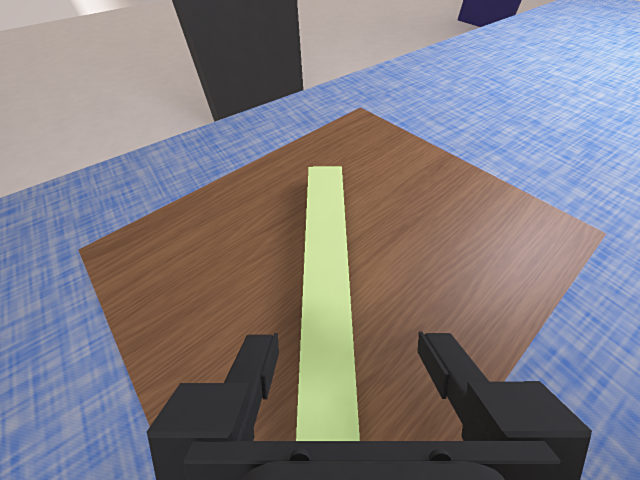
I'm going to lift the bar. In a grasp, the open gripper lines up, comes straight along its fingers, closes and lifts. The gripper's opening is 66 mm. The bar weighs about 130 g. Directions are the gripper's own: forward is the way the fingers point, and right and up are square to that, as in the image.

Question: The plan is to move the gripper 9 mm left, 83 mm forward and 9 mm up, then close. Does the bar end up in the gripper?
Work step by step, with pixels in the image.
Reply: Open fingertips: [283, 268] and [369, 267]
Their height above the table: 10 mm
Way in: clear.
The fingers overlap it by 20 mm from their tips.
Width at the pads: 31 mm
Once gripped, the pads press on it head-on.
Weight: about 130 g
Center of mass: [326, 276]
The pads can hold that.
Answer: Yes

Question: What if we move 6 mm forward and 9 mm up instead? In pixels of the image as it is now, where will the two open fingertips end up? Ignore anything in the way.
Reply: [279, 319] and [415, 317]

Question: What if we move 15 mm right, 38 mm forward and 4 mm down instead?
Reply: [312, 311] and [420, 310]

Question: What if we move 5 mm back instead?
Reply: [276, 349] and [421, 348]
